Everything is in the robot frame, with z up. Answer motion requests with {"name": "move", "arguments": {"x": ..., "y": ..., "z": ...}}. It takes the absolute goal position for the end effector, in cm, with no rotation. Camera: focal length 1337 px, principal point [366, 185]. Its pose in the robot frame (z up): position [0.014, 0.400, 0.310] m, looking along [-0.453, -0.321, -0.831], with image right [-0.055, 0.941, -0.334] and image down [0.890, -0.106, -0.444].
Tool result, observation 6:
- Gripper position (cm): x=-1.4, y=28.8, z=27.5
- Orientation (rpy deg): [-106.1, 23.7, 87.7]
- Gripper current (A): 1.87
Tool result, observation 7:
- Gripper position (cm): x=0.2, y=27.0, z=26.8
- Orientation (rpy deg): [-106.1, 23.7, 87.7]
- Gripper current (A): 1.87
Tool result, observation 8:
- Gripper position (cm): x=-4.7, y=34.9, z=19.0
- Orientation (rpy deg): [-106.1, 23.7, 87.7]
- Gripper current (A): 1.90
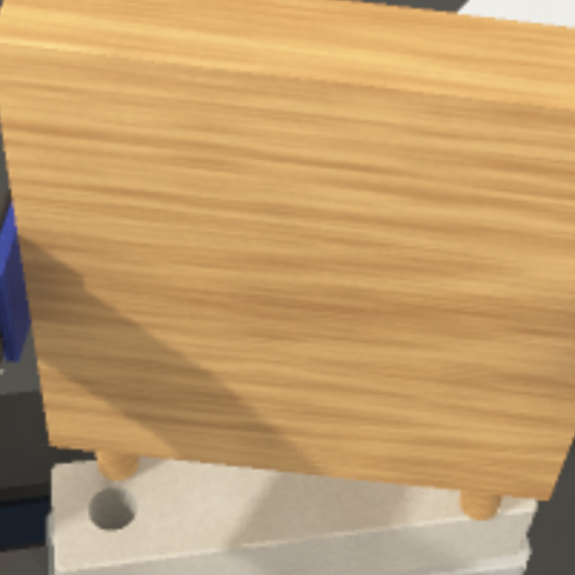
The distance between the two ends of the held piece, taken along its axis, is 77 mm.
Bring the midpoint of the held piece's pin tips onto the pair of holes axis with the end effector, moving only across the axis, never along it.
{"name": "move", "arguments": {"x": -4.7, "y": 34.9, "z": 19.0}}

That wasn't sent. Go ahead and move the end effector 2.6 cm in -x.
{"name": "move", "arguments": {"x": -7.3, "y": 34.9, "z": 19.0}}
